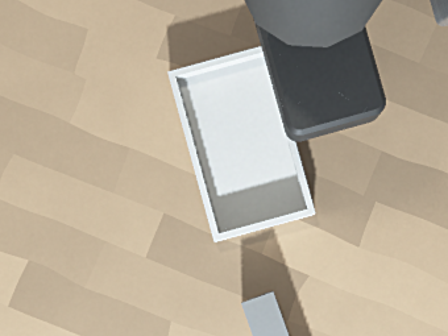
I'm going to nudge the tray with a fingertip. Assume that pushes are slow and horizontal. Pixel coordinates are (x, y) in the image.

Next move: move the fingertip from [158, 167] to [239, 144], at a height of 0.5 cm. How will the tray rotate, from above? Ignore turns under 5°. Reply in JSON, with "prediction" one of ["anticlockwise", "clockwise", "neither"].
{"prediction": "neither"}
